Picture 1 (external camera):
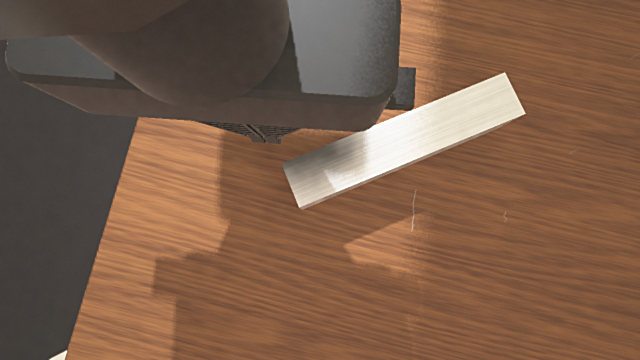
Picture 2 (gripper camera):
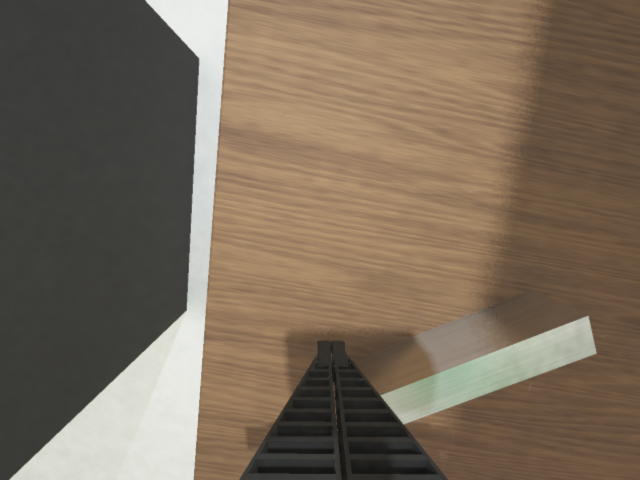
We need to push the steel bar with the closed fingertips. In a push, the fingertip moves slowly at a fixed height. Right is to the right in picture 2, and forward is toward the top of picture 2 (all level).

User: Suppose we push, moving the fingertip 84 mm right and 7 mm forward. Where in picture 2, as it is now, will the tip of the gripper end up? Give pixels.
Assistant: (462, 337)

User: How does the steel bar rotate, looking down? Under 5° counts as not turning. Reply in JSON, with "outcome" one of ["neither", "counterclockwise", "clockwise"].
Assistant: {"outcome": "neither"}

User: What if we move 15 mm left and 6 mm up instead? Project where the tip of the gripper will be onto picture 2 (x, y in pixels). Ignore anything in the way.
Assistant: (307, 355)

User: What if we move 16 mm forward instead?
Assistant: (331, 326)
